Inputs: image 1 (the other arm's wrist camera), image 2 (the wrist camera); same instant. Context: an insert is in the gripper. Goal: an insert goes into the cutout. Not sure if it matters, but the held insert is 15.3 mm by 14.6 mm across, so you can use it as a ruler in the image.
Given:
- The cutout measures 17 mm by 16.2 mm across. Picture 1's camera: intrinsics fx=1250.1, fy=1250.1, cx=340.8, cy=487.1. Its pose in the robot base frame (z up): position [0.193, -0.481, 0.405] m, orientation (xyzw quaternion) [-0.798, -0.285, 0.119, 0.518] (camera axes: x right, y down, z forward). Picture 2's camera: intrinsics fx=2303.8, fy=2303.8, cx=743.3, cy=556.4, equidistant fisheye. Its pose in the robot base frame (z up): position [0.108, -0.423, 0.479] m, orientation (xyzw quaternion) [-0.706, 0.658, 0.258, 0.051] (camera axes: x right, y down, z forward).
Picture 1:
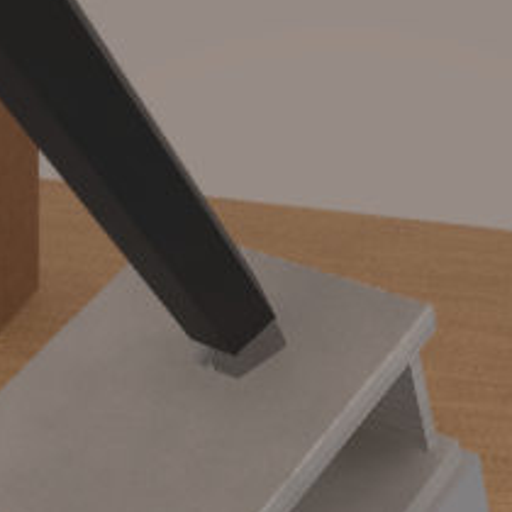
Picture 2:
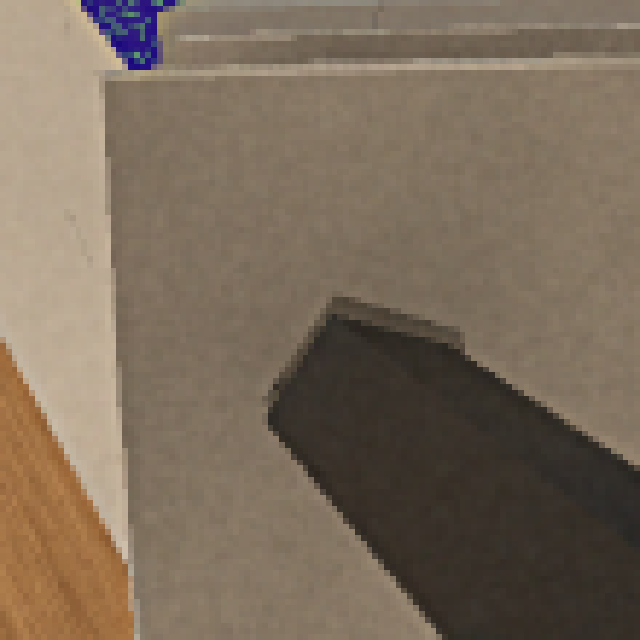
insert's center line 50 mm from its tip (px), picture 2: (532, 563)
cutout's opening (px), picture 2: (374, 398)
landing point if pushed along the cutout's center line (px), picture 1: (241, 343)
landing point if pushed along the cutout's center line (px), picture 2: (374, 392)
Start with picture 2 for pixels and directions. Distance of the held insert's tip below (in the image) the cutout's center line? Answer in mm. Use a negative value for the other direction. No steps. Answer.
-1
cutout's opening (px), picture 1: (239, 342)
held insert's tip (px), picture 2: (367, 411)
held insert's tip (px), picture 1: (232, 315)
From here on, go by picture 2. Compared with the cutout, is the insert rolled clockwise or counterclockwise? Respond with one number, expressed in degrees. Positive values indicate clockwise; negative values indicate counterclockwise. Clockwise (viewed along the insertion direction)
0
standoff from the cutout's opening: 6 mm
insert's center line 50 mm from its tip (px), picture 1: (92, 121)
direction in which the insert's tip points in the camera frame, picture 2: [-0.34, -0.23, 0.91]
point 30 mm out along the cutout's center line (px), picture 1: (189, 202)
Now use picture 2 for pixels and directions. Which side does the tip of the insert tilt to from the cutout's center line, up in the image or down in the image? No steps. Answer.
down
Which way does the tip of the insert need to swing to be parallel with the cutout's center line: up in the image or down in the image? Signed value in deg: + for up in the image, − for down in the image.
3
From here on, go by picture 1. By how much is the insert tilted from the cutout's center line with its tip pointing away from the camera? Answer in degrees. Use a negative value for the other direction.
12
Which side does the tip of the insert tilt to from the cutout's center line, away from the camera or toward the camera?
away
